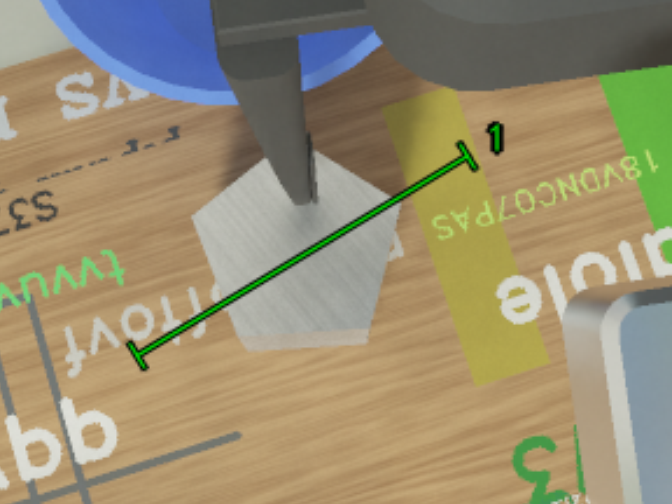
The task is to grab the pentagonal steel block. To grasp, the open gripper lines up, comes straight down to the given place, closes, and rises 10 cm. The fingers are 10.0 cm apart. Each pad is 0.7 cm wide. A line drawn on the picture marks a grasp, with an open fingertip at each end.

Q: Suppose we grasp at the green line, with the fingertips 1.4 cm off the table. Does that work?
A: Yes
